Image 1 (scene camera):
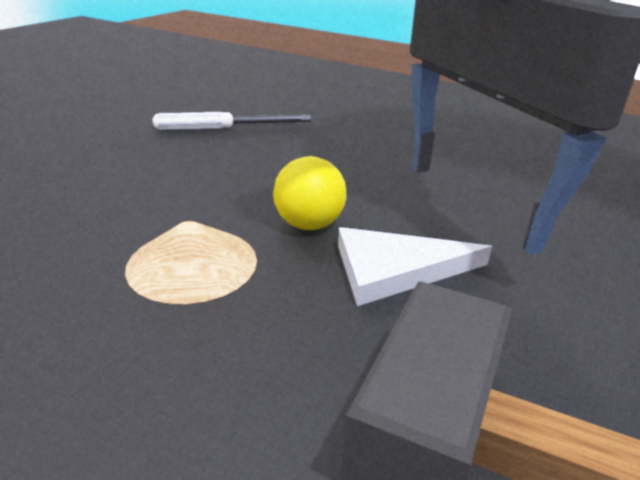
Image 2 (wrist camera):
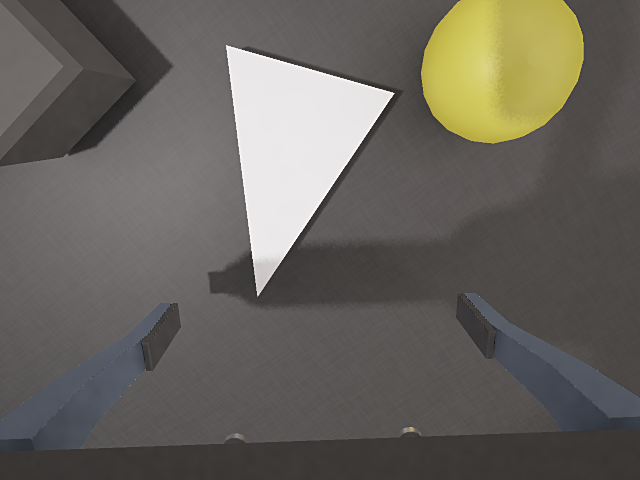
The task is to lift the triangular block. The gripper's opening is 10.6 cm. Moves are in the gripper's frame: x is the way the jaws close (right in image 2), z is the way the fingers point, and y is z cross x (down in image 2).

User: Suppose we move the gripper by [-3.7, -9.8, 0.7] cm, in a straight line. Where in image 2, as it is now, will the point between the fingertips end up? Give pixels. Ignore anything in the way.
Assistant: [198, 34]

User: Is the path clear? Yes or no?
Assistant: No

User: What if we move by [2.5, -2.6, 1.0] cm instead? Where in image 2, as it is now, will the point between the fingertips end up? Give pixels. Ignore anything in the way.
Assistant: [381, 235]

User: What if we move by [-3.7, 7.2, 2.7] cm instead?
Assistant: [247, 422]
